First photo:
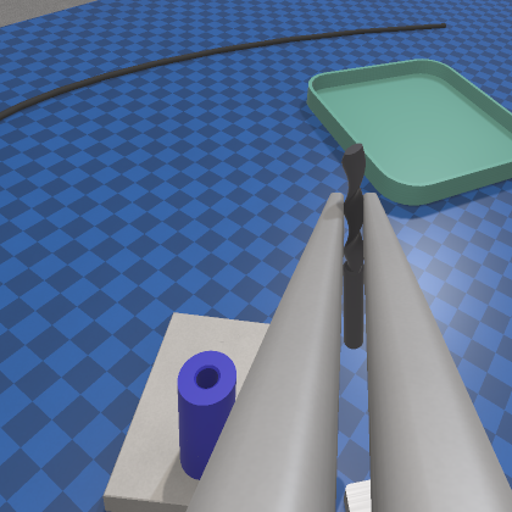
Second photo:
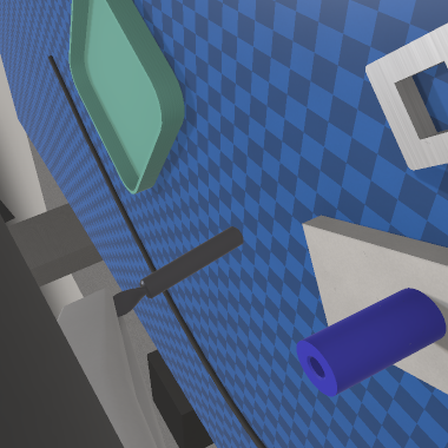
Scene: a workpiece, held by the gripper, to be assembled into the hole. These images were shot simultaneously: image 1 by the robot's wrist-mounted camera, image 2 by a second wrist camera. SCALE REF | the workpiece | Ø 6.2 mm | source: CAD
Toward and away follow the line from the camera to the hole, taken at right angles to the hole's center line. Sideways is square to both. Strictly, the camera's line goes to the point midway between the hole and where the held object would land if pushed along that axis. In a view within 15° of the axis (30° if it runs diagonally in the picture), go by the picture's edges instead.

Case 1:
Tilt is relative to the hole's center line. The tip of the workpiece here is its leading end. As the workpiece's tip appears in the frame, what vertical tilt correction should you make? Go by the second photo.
Tip tilted down
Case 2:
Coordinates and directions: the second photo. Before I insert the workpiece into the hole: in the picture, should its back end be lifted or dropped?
Lifted
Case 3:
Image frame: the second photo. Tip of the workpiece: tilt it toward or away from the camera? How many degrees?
Away, 3.6°
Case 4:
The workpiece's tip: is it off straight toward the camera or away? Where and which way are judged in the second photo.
Toward, by 3.6°.
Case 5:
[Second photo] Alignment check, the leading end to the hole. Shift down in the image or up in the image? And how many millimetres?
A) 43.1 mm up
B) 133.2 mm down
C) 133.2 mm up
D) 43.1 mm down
D
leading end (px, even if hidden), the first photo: [353, 341]
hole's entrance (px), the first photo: [207, 376]
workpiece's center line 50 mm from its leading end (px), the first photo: [353, 221]
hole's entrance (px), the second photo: [315, 368]
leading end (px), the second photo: [238, 234]
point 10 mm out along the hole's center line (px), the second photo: [287, 382]
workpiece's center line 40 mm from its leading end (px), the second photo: [124, 302]
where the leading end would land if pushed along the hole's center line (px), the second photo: [254, 227]
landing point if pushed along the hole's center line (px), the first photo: [351, 353]
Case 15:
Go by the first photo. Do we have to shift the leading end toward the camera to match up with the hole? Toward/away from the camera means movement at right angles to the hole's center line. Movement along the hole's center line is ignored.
yes
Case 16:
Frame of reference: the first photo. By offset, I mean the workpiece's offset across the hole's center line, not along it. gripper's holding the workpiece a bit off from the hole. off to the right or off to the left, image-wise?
to the right
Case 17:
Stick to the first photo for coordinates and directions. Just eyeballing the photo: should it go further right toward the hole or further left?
It should go further left.
